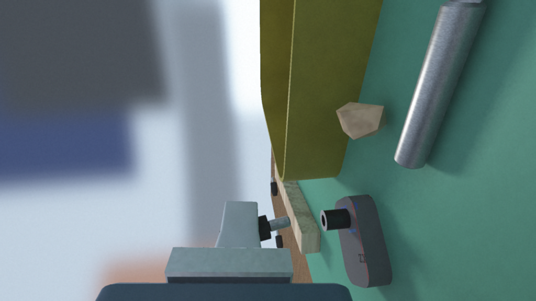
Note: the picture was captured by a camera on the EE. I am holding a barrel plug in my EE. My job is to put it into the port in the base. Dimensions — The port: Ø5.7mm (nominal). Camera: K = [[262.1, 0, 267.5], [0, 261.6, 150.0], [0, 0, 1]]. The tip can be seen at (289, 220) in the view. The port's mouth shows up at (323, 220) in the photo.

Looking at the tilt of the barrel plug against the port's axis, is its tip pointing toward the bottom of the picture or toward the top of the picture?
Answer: up
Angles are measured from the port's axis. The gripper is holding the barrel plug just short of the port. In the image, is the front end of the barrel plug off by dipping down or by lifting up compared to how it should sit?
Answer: up
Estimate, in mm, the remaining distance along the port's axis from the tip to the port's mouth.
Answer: 16.5 mm
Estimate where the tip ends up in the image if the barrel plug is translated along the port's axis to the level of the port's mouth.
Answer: (322, 217)
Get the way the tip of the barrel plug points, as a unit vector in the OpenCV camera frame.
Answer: [0.97, -0.22, 0.15]
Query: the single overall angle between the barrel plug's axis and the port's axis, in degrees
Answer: 8.7°
